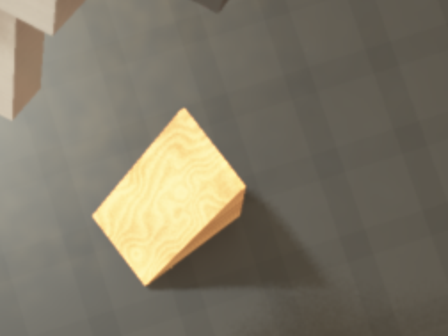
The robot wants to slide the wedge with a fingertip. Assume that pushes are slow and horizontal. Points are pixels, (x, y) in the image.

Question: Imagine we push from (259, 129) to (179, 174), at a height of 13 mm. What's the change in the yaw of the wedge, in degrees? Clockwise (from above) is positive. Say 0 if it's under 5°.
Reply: -25
